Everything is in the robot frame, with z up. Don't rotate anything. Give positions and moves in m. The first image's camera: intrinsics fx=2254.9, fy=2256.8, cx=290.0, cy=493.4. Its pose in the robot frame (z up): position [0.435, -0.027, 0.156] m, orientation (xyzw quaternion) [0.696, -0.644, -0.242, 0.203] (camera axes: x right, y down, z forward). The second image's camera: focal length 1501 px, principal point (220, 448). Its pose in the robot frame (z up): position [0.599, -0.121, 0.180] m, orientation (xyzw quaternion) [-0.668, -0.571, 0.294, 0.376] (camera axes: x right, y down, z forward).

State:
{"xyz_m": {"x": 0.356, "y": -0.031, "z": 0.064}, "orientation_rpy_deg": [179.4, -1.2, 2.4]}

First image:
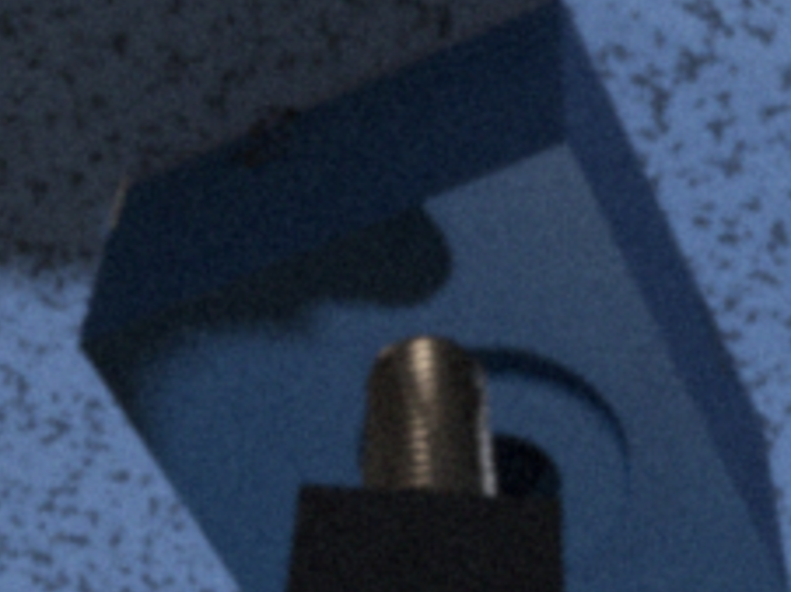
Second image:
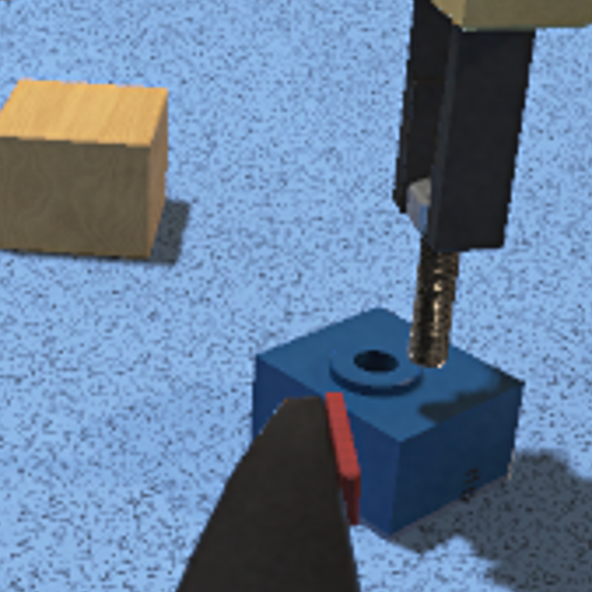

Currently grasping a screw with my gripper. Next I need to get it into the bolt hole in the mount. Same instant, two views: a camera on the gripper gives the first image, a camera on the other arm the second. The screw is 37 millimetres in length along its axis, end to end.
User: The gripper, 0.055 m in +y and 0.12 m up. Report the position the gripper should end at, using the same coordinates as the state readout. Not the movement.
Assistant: {"x": 0.356, "y": 0.024, "z": 0.184}
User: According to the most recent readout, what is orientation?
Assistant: [179.4, -1.2, 2.4]
